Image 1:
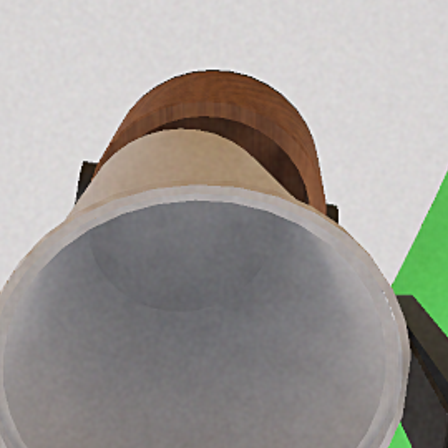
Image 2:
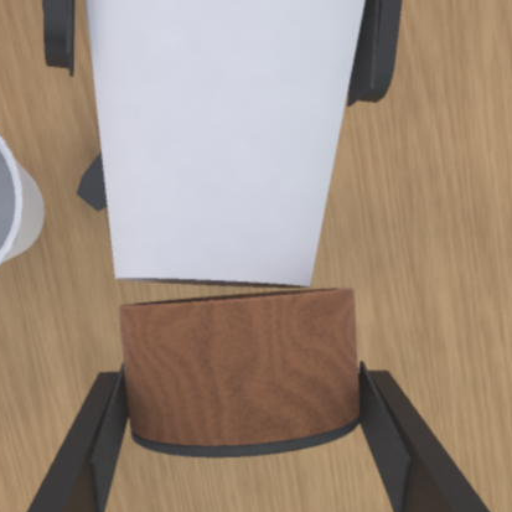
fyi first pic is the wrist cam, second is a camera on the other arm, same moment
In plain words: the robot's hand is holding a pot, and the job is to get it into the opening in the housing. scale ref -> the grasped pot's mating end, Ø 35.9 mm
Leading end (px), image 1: [181, 226]
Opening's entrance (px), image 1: [205, 219]
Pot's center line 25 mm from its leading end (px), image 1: [186, 285]
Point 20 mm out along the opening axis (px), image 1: [197, 264]
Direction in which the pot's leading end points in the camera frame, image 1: [-0.02, -0.46, 0.89]
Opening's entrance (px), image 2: [235, 296]
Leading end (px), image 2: [212, 283]
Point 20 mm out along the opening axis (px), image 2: [227, 187]
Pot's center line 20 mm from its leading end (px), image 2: [217, 173]
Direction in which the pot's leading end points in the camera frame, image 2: [-0.04, 0.99, 0.11]
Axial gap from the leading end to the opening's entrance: 3 mm
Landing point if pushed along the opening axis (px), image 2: [214, 298]
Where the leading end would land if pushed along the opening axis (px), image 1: [182, 220]
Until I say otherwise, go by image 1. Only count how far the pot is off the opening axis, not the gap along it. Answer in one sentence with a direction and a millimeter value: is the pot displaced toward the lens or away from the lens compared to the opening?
It is displaced 1 mm away from the lens.
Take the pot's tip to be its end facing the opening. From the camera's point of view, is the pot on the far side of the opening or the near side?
The far side
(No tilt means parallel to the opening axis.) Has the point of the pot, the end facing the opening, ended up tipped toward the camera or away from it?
Away from it
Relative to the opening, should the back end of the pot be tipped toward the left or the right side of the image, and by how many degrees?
Toward the left side, 7 degrees
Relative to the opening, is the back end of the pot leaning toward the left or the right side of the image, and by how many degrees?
Toward the right side, 7 degrees
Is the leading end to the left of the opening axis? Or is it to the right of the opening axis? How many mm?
4 mm left
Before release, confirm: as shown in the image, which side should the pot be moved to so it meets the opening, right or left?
Right
